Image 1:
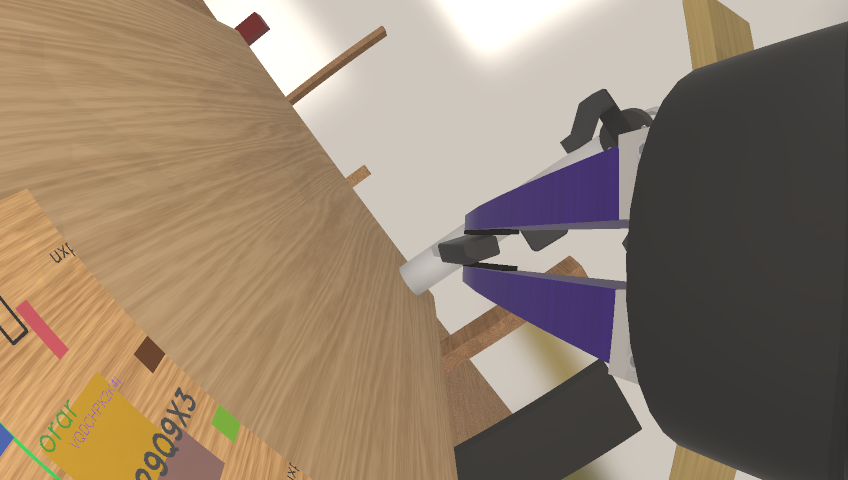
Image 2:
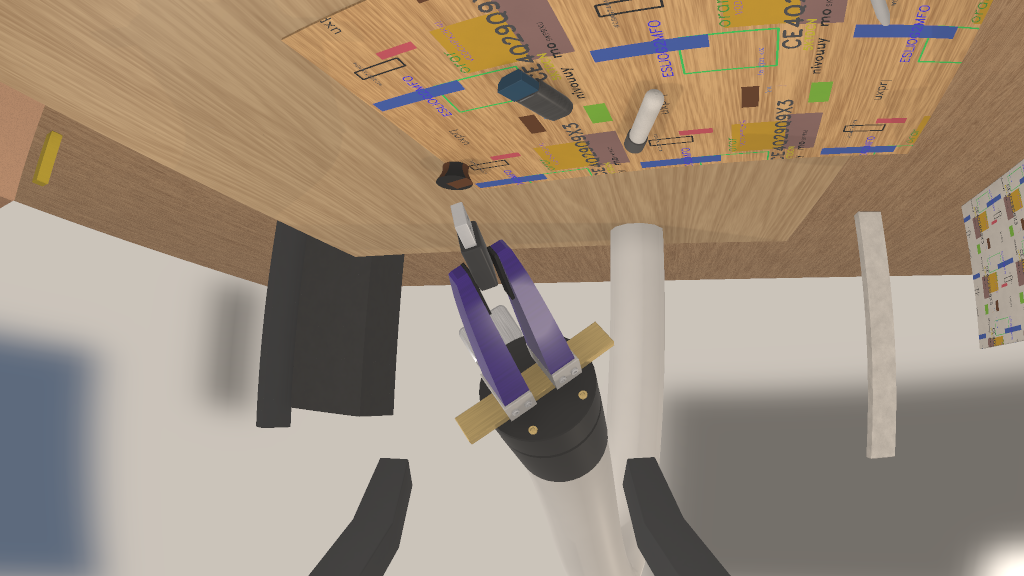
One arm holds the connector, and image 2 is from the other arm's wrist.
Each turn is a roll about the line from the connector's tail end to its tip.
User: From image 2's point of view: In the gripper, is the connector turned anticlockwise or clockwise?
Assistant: Clockwise
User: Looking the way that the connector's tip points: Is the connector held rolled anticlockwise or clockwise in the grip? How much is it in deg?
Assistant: 19.1° anticlockwise
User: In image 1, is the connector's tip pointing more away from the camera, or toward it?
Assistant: Away
